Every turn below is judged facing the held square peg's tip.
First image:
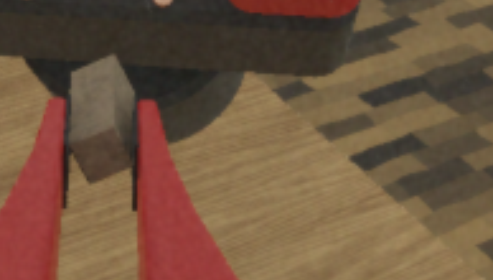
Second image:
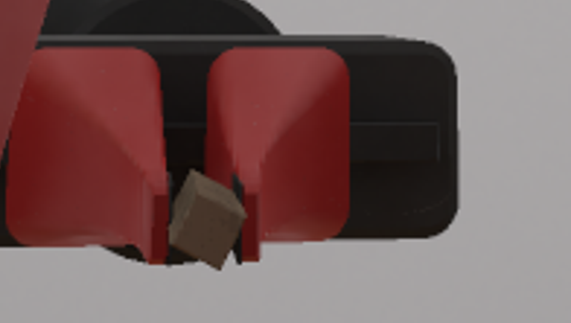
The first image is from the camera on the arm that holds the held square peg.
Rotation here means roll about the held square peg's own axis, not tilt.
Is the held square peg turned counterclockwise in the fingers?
no

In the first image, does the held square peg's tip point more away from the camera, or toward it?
away
